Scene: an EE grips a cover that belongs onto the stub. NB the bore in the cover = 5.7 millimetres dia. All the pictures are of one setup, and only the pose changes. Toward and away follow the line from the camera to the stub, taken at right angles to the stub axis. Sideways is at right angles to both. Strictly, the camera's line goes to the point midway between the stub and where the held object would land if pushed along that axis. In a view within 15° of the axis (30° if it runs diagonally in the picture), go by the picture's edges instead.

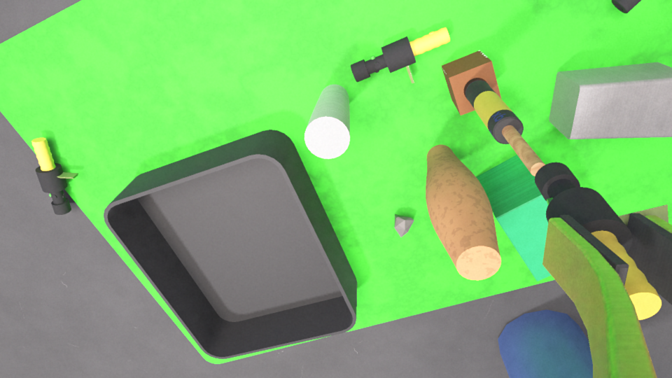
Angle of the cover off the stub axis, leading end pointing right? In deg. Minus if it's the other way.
3
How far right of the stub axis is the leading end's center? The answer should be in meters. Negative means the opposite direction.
0.0019
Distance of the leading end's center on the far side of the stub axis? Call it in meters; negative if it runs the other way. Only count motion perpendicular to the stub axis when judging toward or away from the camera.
-0.0024
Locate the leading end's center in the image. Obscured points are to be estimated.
(552, 176)

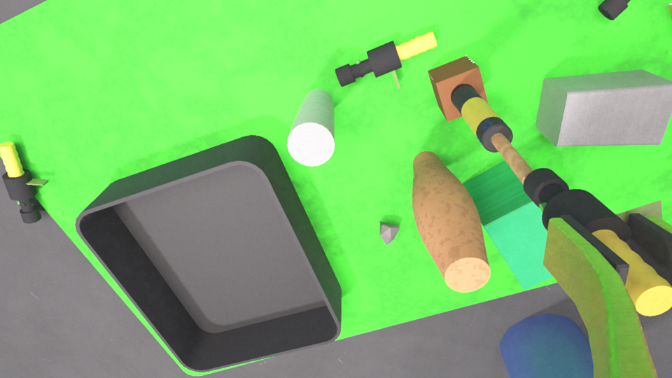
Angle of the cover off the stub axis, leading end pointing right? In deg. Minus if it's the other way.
-3
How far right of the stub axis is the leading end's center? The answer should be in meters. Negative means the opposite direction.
0.0017
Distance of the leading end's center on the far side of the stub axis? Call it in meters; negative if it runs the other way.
-0.0003
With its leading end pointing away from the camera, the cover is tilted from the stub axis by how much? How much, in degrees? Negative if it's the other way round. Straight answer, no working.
1
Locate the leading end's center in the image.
(539, 182)

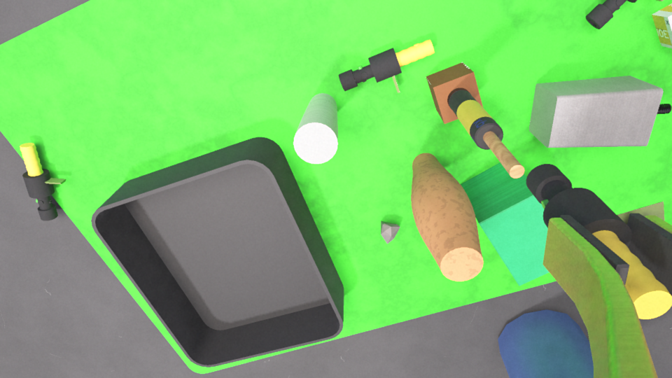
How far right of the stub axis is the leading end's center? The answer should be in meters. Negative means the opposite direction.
0.0049
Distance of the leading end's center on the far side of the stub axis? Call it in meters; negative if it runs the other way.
-0.0035
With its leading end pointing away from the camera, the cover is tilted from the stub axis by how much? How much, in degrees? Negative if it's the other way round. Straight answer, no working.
-1
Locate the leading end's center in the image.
(542, 178)

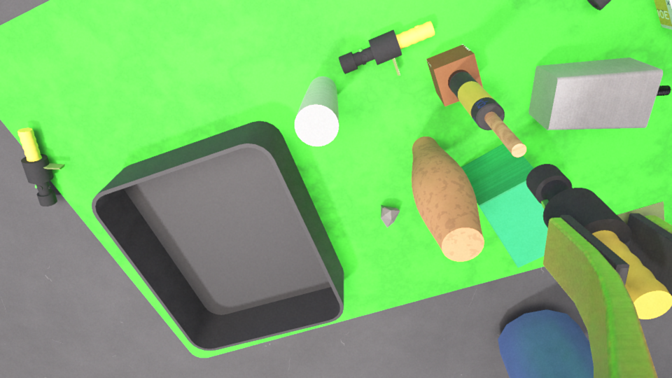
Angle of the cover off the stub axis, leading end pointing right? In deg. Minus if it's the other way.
0
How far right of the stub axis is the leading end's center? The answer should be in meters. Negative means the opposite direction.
0.0000
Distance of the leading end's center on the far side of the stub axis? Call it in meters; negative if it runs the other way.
0.0000
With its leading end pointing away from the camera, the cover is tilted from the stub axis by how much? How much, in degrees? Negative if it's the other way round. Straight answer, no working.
0
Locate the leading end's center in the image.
(542, 178)
